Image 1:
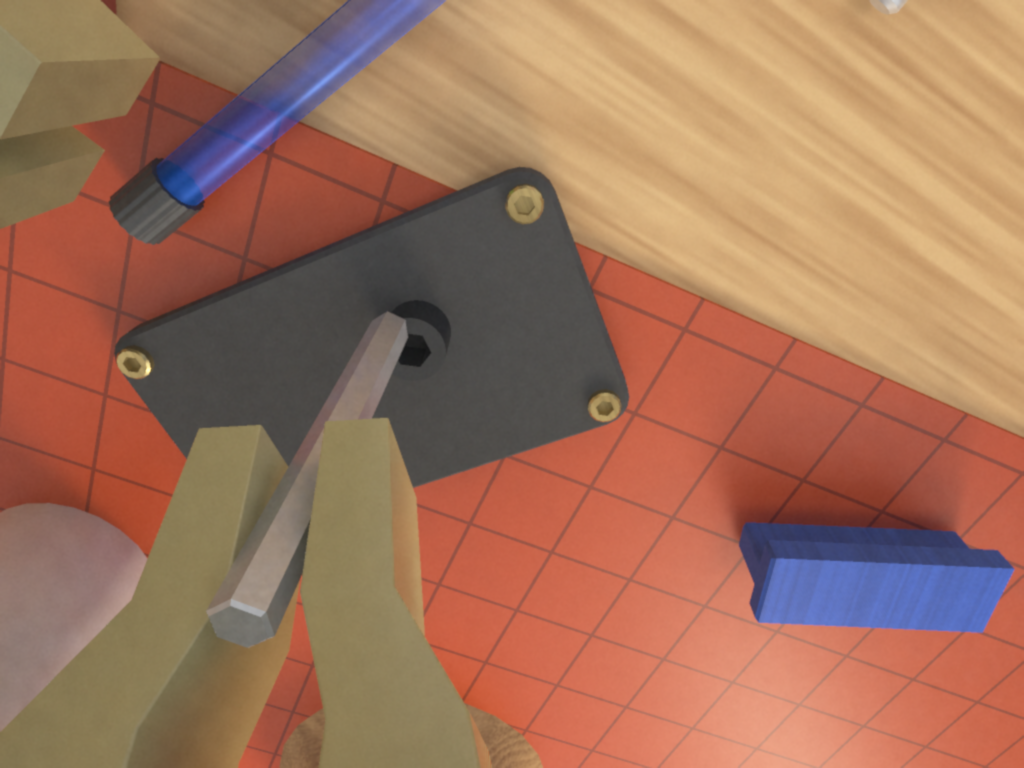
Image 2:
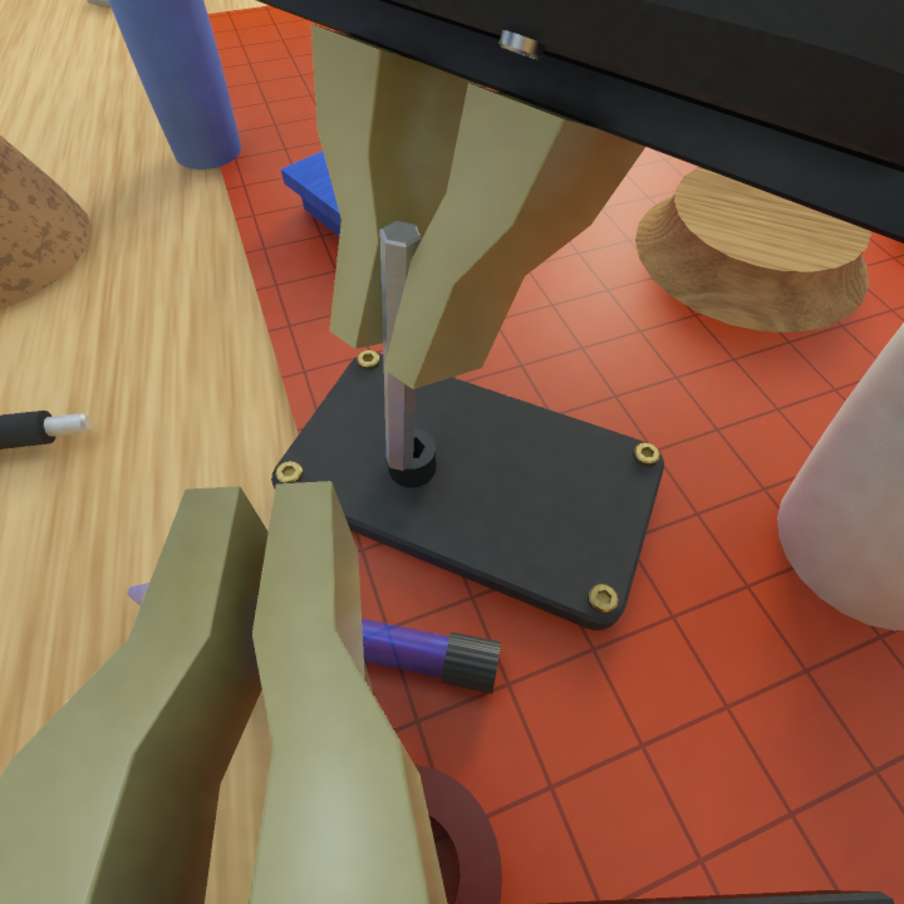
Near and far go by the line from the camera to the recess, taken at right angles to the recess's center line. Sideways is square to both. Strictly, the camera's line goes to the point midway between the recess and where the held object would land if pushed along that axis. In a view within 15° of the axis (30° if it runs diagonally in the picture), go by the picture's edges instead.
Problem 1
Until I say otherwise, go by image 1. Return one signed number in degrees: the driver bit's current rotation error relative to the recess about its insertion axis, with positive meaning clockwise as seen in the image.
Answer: 19
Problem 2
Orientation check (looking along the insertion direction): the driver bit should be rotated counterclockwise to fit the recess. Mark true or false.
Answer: True
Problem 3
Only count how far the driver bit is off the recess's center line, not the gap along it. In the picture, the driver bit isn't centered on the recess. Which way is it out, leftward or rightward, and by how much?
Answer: Leftward, 4.8 mm
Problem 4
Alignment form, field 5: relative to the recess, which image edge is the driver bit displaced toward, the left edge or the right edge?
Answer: Left edge
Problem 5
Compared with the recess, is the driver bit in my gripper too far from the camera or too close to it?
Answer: It's too close to the camera.
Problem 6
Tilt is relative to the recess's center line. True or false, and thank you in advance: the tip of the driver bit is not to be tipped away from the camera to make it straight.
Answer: False
